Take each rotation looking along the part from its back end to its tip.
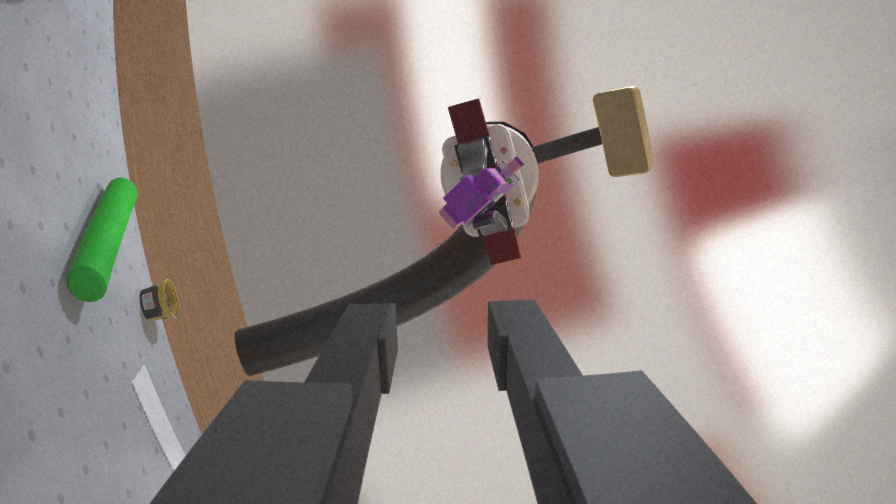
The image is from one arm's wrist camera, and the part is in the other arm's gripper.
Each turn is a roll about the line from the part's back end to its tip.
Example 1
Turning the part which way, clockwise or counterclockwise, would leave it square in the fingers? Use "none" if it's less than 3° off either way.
Counterclockwise
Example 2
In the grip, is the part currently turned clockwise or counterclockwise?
Clockwise
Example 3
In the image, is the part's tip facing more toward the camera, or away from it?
Toward
